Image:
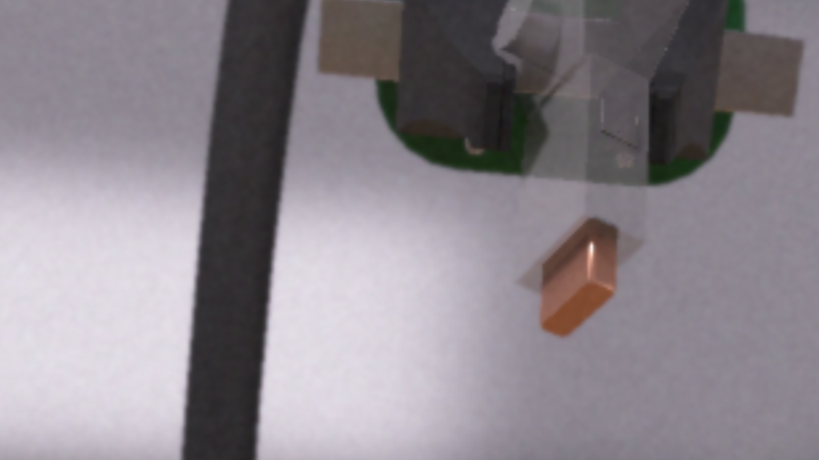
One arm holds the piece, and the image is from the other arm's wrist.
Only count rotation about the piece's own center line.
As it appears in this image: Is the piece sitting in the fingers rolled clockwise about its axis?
Yes
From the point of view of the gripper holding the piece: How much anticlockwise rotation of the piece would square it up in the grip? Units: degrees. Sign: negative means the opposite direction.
-27
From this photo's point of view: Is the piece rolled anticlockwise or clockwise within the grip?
Clockwise
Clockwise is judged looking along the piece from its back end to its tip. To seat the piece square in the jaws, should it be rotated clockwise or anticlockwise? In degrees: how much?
Clockwise, 27 degrees
